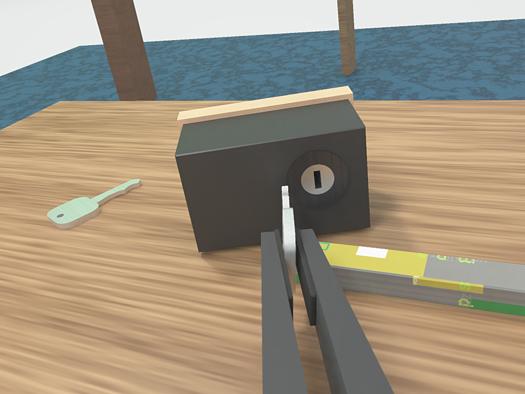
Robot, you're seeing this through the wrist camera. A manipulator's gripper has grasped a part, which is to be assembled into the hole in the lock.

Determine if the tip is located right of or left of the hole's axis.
Left

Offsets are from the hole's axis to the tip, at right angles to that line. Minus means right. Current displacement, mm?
14.3 mm

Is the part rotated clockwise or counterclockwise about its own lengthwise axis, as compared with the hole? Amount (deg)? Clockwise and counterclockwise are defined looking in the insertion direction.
Clockwise, 6°

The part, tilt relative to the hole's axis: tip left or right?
Right

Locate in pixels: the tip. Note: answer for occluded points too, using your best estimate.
[284, 190]

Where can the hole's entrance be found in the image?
[317, 179]

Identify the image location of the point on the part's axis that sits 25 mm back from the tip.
[286, 221]

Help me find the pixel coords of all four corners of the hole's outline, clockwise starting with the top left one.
[313, 171], [320, 170], [321, 187], [315, 188]

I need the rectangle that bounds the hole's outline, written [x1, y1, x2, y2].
[313, 170, 321, 188]

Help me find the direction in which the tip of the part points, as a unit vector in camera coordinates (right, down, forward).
[0.01, -0.48, 0.88]

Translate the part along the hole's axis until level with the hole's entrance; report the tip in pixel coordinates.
[284, 186]
